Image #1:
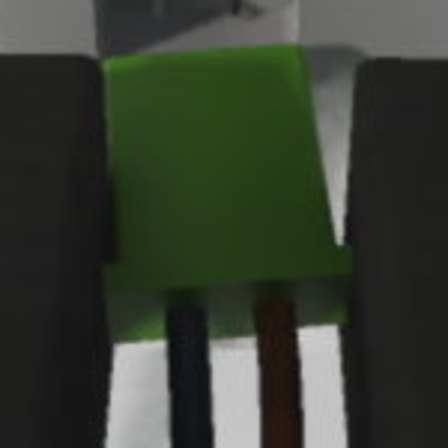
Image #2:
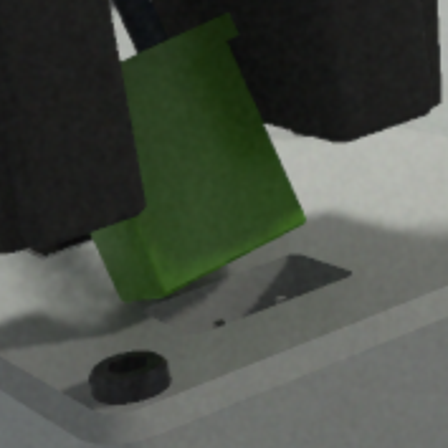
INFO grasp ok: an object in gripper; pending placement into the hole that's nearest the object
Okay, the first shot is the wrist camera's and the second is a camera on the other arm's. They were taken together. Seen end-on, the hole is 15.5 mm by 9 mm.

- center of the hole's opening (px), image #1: (196,25)
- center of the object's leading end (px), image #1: (203,77)
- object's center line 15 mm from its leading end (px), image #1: (224,264)
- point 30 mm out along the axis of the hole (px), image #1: (183,367)
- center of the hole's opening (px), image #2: (247,292)
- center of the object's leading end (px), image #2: (214,263)
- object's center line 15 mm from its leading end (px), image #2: (139,96)
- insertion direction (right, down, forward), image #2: [0.20, 0.95, 0.25]
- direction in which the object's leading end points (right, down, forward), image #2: [0.41, 0.91, 0.03]
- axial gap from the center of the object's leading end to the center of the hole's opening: 2 mm
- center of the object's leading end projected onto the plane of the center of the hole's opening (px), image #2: (218,285)
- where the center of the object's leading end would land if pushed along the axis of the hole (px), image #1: (203,59)

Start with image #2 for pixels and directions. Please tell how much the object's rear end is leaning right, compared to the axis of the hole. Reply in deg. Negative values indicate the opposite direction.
-14

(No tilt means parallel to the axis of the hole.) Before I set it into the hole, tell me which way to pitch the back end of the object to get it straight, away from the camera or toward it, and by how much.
Toward the camera by 11°

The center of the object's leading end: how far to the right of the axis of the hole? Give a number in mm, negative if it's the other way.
-2

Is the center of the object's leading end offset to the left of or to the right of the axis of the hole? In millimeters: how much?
left, 2 mm

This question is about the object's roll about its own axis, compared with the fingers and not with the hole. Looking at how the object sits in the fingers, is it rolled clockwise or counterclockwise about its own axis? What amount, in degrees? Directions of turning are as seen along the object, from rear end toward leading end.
clockwise, 1 degree

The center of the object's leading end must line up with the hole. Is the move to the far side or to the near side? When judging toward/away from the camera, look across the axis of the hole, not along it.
near side

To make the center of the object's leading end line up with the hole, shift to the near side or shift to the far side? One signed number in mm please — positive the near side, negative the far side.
+3

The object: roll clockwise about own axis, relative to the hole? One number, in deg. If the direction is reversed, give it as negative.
0
